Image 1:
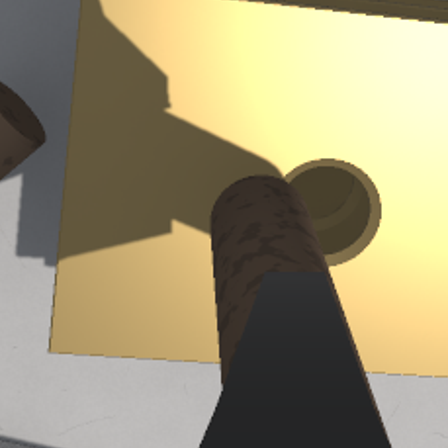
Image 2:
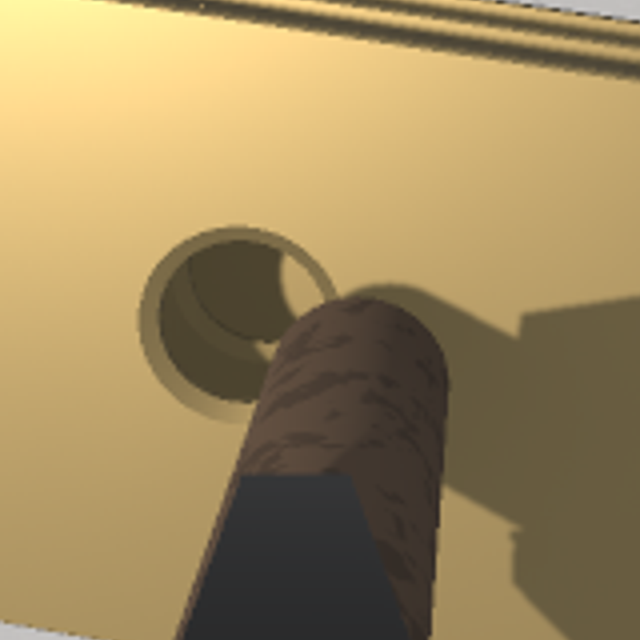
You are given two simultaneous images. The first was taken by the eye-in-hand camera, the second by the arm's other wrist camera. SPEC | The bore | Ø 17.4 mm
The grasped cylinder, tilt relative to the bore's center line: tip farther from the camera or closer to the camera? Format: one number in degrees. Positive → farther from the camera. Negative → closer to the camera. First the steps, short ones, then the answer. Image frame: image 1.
If it were straight, the grasped cylinder would be seen about 22° from end-on
It's seen about 22° from end-on
Its rear end leans 22 - 22 = 0°
So: 0
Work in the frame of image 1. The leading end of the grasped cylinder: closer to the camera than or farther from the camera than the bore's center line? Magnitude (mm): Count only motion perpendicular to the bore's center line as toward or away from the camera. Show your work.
Image 1: tip at [259, 222], bore at [325, 213]
Image 2: tip at [359, 382], bore at [241, 326]
Let g be the gap along the axis, d the offset away from image 1's camera, and s the offset to the right in image 1
s ≈ -11.6 mm
In image 1 it looks -2.8 mm out along the axis: 0.39 g + 0.92 d + 0.08 s = -2.8
In image 2 it looks 0.4 mm out along the axis: 0.37 g - 0.73 d + 0.57 s = 0.4
Solving: g = 8.1 mm, d = -5.5 mm
So: 5.5 mm closer
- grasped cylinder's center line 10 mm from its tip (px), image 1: [264, 245]
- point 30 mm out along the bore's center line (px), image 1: [353, 285]
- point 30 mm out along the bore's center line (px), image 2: [189, 449]
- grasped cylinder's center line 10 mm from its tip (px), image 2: [350, 424]
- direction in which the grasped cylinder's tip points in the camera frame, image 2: [0.11, -0.20, 0.97]
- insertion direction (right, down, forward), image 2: [0.11, -0.20, 0.97]
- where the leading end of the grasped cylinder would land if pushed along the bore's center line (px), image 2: [365, 351]
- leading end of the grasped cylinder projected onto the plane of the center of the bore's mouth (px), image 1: [256, 205]
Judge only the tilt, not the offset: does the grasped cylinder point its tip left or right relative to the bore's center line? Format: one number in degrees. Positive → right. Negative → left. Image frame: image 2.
0
